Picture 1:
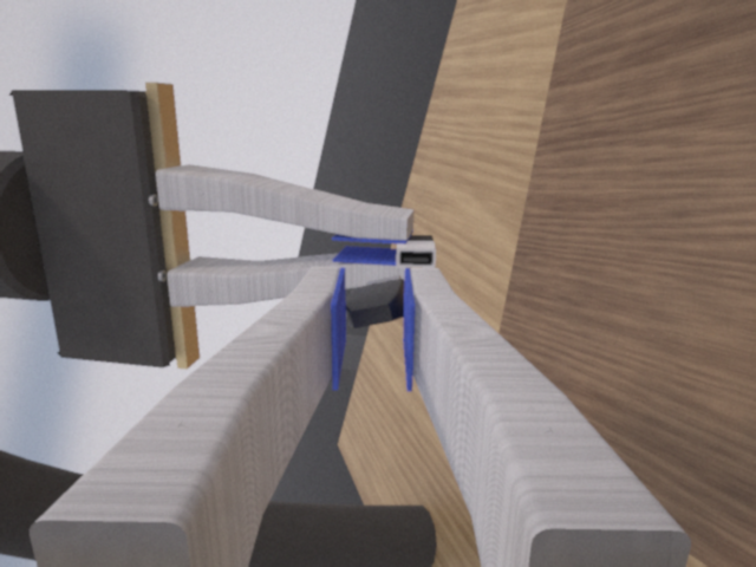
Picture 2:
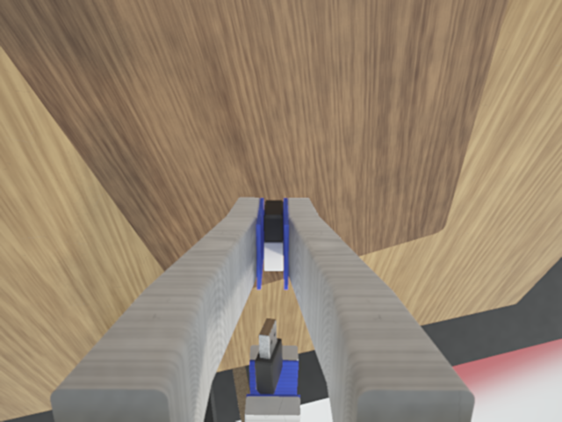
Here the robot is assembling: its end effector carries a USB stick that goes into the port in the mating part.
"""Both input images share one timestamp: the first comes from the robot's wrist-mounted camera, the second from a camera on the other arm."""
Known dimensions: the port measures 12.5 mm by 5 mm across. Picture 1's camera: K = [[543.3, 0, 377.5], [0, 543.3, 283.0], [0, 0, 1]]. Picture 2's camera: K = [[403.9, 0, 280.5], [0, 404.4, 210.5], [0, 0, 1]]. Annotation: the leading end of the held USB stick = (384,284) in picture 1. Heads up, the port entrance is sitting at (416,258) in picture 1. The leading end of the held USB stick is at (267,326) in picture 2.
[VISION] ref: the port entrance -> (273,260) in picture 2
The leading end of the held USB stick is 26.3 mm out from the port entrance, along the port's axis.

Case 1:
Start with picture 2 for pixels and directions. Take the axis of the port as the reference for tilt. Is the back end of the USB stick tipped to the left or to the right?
right

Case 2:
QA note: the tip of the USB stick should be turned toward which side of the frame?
Right

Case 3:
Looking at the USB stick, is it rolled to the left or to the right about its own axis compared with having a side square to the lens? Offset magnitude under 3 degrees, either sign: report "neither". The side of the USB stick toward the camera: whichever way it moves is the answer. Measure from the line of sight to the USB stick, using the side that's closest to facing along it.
Left

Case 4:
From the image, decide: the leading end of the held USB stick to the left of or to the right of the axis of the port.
Left

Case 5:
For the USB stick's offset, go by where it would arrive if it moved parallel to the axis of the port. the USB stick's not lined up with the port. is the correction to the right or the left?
to the right

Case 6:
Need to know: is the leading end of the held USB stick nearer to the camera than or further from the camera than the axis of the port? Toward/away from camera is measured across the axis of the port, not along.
Nearer

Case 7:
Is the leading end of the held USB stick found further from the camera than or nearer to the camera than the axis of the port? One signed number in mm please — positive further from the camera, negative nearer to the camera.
-11.2

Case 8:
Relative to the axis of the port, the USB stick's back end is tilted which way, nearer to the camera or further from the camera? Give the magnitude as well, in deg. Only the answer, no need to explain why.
Nearer, 5.1 degrees

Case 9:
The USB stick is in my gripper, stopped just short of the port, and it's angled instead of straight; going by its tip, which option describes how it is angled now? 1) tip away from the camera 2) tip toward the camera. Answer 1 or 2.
1

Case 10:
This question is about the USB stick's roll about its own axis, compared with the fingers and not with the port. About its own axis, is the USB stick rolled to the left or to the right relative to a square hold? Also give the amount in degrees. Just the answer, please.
Left, 14.2 degrees

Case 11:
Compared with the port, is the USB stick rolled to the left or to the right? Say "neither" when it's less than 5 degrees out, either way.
Left
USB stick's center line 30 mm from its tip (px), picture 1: (372,312)
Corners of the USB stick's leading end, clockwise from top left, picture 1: (366,281), (400,274), (403,287), (369,293)
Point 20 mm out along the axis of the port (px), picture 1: (417,272)
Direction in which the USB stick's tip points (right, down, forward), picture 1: [0.13, -0.27, 0.95]
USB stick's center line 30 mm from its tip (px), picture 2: (270,381)
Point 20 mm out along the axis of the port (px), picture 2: (274,297)
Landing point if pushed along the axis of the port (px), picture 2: (267,276)
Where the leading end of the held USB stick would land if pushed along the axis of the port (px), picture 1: (387,263)
